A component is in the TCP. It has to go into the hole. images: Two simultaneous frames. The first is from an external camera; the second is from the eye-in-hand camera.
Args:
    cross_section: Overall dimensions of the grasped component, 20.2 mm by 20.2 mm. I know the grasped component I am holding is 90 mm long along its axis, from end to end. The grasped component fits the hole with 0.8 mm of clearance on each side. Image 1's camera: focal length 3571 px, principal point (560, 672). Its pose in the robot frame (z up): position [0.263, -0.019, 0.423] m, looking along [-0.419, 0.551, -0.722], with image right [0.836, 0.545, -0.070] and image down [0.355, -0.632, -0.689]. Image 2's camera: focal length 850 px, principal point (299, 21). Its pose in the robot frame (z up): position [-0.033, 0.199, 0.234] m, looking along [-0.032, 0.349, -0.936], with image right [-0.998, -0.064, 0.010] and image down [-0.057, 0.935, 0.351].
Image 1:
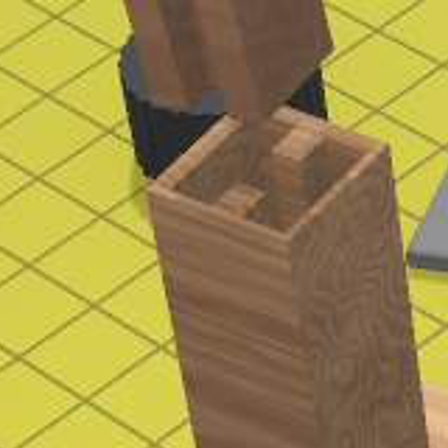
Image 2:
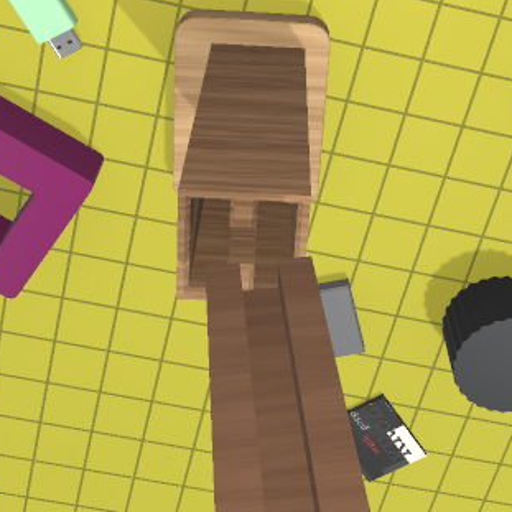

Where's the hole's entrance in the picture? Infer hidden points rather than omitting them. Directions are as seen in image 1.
(267, 166)

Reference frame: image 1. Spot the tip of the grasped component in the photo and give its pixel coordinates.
(246, 82)

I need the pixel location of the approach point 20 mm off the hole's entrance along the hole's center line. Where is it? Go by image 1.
(250, 59)

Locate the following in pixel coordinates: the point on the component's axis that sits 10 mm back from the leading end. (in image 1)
(230, 26)

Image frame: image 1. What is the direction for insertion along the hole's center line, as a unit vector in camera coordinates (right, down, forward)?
[0.07, 0.69, 0.72]

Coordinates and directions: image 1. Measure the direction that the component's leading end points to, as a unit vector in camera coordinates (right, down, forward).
[0.17, 0.72, 0.67]

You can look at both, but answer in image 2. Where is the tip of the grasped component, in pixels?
(259, 300)

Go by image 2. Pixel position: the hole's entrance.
(241, 248)

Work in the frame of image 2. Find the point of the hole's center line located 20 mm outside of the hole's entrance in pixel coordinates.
(236, 313)

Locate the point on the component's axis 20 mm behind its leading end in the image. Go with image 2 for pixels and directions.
(269, 376)

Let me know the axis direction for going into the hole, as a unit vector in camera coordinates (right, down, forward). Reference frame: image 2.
[-0.01, -0.35, 0.94]

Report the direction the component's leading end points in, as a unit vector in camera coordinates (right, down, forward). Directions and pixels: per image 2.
[-0.13, -0.35, 0.93]

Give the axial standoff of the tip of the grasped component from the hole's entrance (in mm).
12.3

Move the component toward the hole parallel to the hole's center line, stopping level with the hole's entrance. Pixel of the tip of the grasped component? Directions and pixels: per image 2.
(261, 261)

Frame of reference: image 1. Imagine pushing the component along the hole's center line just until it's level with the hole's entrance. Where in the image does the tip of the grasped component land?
(256, 147)

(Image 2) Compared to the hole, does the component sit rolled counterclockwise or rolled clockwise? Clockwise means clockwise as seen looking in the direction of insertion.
Counterclockwise

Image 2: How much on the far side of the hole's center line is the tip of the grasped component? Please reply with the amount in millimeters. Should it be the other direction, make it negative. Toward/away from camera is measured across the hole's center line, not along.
2.9

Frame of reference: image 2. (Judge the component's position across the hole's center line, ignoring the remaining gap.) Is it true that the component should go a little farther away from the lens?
No

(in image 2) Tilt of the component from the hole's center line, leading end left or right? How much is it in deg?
7 degrees left

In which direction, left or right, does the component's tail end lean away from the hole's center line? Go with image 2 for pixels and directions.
Right
